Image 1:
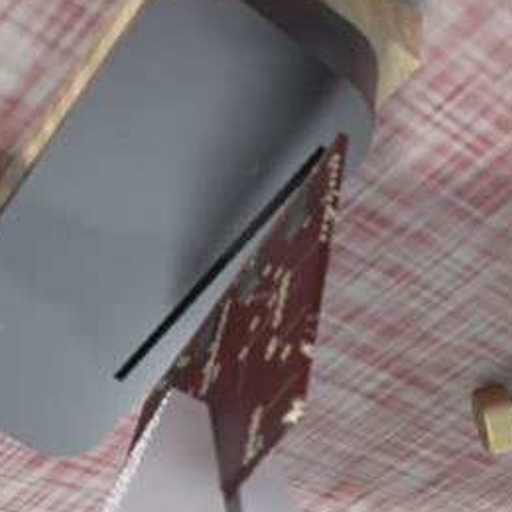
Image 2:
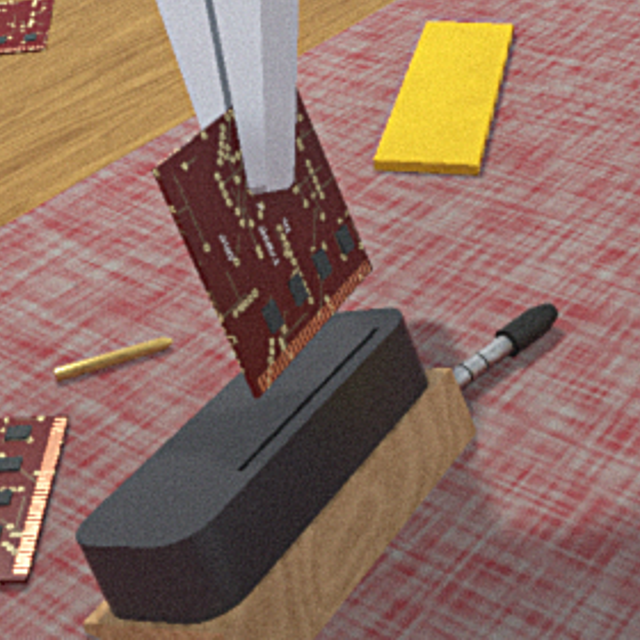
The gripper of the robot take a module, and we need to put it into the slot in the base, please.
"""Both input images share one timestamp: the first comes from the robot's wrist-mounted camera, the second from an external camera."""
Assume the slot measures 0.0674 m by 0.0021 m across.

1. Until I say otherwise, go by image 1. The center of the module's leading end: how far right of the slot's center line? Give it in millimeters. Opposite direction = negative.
+4.5
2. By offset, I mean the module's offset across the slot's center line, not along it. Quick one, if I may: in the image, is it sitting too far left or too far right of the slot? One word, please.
right
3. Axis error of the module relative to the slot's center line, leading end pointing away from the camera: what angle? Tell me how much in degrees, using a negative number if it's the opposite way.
+0.2
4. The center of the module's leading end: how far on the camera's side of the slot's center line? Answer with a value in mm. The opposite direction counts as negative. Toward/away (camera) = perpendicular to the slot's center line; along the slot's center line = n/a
+9.4
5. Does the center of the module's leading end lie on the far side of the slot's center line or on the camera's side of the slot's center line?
Camera's side
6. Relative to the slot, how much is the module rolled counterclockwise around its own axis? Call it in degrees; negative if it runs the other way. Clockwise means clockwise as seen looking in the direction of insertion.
+5.9
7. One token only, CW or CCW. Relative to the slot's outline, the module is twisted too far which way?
CCW
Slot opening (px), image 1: (211, 274)
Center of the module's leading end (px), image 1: (236, 282)
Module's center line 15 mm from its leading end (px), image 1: (221, 336)
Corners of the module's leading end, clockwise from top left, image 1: (335, 136), (344, 141), (155, 400), (148, 396)
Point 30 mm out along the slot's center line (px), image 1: (181, 381)
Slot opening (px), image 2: (313, 394)
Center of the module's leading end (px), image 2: (317, 330)
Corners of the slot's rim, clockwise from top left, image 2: (373, 329), (379, 328), (244, 468), (238, 468)
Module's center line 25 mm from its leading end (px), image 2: (281, 246)
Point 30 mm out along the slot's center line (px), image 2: (270, 293)
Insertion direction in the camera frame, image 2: [0.36, 0.91, 0.23]
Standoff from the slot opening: 13.0 mm
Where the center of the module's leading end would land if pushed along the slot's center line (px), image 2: (335, 372)
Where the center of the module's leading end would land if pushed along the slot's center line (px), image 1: (246, 239)
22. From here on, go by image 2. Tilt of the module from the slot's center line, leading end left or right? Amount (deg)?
0.7 degrees right
